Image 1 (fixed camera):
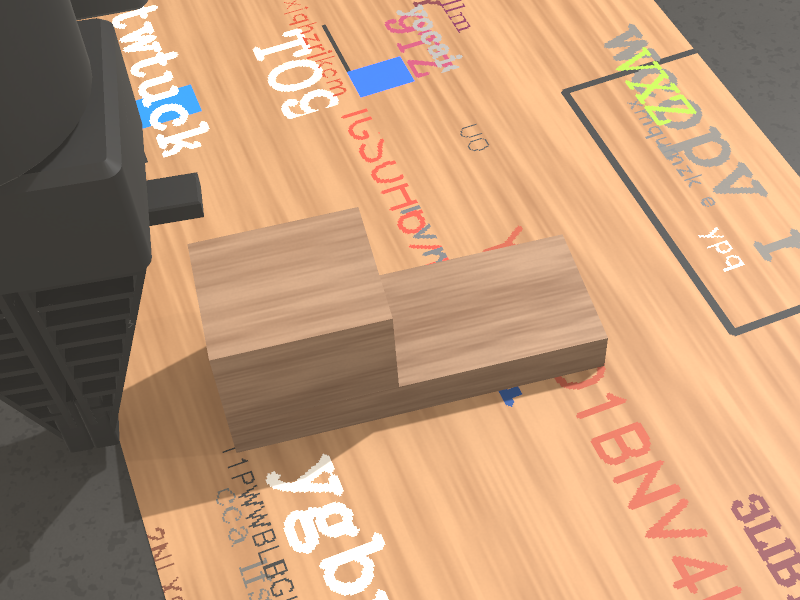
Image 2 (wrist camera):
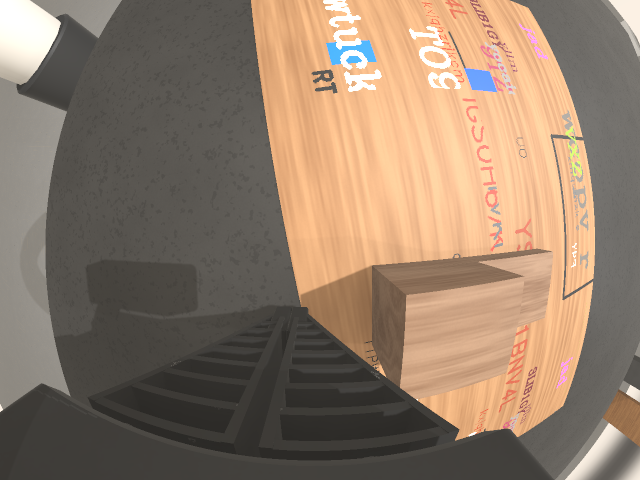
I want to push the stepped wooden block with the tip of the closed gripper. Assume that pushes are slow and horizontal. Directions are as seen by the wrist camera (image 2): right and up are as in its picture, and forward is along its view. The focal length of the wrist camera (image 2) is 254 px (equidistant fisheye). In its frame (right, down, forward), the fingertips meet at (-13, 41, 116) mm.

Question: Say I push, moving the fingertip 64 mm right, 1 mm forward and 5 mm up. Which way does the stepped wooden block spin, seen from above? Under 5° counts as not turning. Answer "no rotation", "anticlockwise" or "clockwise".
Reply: no rotation

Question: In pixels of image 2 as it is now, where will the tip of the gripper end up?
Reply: (421, 311)
